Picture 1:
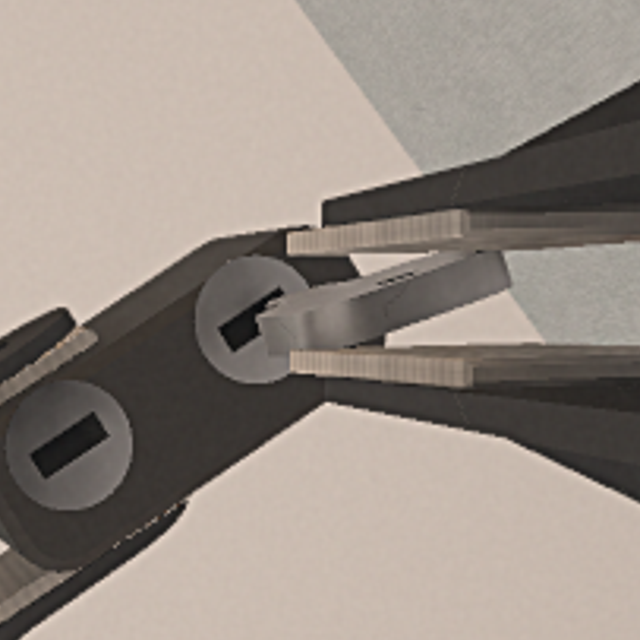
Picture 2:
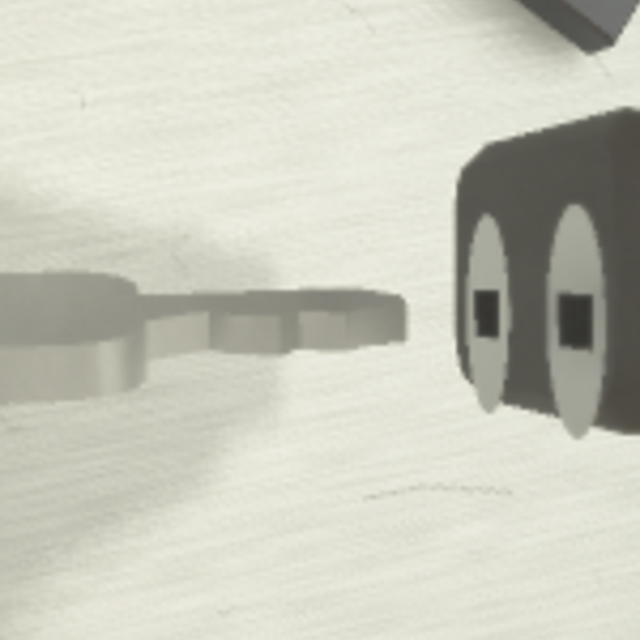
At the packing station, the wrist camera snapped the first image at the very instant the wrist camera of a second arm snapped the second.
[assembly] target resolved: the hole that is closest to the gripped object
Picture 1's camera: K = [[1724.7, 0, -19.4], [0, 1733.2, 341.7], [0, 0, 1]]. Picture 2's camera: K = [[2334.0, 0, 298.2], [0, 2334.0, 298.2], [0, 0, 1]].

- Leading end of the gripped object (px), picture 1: [282, 310]
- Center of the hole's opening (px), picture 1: [256, 319]
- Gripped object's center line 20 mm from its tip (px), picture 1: [348, 304]
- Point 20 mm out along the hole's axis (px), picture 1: [320, 320]
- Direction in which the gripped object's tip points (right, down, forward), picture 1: [-0.14, 0.01, 0.99]
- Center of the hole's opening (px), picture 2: [487, 314]
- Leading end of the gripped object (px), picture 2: [404, 318]
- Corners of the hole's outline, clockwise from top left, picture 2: [475, 290], [500, 291], [500, 339], [475, 336]
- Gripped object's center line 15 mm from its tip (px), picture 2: [190, 327]
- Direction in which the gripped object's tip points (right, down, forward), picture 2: [0.99, -0.04, 0.13]
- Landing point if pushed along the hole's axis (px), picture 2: [483, 317]
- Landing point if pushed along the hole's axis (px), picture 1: [265, 310]
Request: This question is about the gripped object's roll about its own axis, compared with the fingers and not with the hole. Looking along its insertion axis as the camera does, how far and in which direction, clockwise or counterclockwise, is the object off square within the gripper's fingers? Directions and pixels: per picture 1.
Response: It's 17° counterclockwise off square in the fingers.
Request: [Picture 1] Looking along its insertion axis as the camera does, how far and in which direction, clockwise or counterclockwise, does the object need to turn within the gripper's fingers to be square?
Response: It needs to turn 17° clockwise in the fingers.
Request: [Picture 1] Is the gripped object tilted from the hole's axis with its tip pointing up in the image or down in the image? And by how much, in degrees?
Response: 2° down
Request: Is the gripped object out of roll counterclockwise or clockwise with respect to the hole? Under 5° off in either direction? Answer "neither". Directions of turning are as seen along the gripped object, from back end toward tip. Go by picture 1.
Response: Clockwise
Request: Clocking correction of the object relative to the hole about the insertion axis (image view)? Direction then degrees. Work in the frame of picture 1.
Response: CCW 14 deg
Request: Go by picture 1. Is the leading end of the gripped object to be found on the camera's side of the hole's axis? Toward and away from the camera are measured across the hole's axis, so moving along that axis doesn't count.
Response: No
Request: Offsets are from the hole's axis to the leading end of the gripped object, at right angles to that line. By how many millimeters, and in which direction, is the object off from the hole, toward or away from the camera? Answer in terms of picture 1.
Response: 1 mm away from the camera
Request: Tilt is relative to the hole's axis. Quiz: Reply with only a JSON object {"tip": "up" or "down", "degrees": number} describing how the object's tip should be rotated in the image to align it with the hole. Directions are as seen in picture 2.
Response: {"tip": "down", "degrees": 2}
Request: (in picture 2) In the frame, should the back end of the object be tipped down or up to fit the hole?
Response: up
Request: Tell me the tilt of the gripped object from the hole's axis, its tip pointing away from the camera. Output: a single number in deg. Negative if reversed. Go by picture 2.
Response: 0
